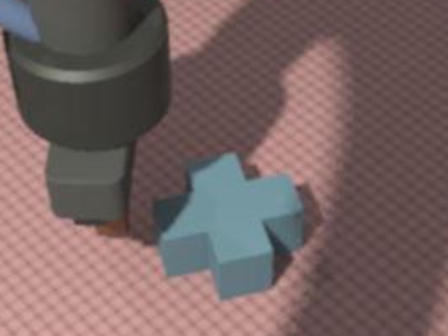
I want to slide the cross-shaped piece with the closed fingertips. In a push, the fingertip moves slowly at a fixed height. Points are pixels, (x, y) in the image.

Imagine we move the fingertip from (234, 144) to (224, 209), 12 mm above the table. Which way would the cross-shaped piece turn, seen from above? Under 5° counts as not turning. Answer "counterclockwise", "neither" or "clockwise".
neither
